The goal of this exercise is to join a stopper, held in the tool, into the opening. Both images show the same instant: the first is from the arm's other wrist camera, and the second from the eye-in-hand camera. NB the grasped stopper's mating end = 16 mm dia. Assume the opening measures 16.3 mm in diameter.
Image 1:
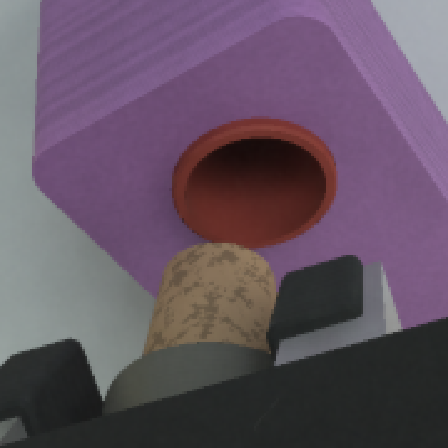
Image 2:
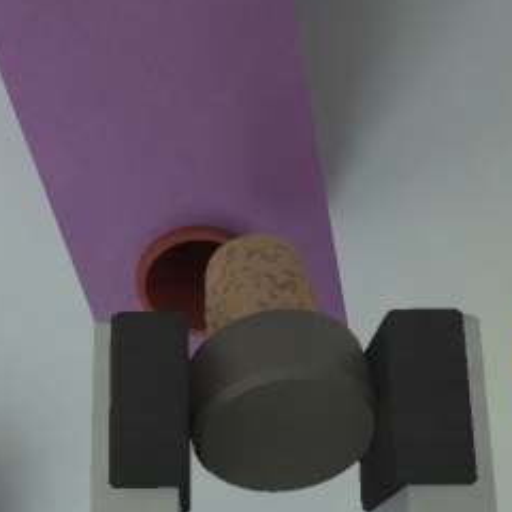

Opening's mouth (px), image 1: (255, 192)
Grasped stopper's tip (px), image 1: (218, 284)
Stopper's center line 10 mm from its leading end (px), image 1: (215, 346)
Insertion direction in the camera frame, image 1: [-0.12, -0.72, 0.69]
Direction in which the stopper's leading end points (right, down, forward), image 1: [-0.01, -0.67, 0.74]
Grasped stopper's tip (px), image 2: (253, 271)
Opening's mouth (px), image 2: (200, 286)
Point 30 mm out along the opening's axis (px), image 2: (202, 427)
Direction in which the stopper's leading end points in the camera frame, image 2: [-0.09, -0.71, 0.70]
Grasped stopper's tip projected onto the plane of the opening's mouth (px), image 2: (251, 247)
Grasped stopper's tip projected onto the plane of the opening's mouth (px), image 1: (214, 248)
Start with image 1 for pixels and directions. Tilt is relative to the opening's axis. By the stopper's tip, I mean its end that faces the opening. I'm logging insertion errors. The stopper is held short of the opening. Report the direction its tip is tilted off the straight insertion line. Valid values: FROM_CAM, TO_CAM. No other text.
FROM_CAM
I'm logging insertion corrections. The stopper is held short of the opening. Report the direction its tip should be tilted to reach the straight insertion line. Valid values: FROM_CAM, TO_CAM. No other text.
TO_CAM
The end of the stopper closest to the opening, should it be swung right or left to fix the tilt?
It should be swung left.
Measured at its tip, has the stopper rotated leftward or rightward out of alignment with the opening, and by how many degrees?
Rightward, 6°
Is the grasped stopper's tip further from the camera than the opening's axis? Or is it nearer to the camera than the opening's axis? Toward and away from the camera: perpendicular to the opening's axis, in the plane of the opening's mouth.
Further
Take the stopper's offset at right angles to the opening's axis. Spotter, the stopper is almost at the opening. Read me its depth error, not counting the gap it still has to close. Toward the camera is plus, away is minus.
-8.2 mm
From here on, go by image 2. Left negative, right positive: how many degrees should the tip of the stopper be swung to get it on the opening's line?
5°
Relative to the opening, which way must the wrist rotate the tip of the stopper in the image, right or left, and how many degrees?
Right, 5 degrees
